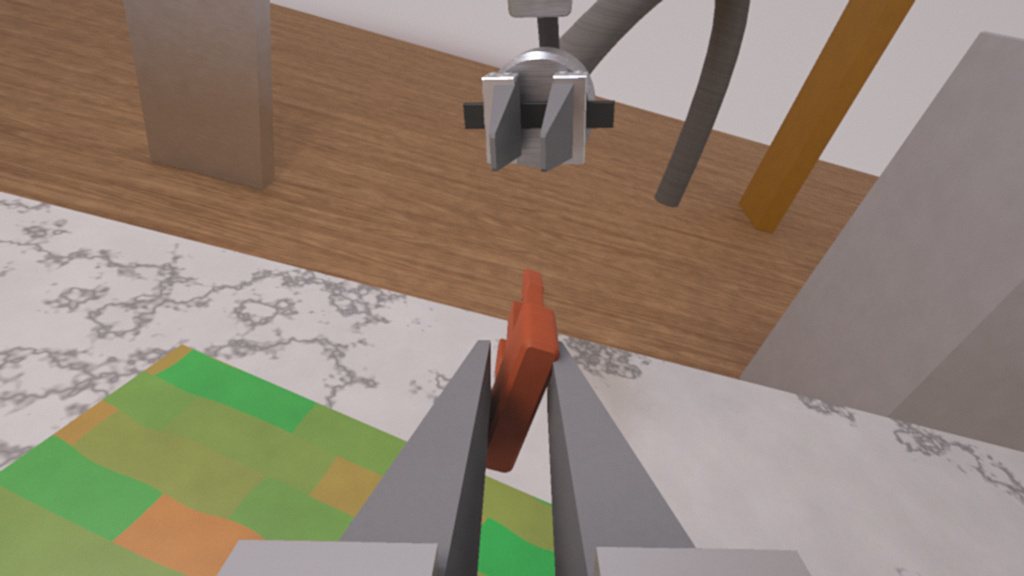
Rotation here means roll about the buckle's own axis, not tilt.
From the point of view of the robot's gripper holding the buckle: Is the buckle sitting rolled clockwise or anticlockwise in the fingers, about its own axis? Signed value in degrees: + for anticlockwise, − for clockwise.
-17

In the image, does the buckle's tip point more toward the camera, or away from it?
Away

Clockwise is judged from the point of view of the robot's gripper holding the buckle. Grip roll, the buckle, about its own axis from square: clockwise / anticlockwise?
Clockwise

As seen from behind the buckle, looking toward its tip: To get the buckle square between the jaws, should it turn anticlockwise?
Yes

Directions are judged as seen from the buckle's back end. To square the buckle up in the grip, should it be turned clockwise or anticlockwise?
Anticlockwise
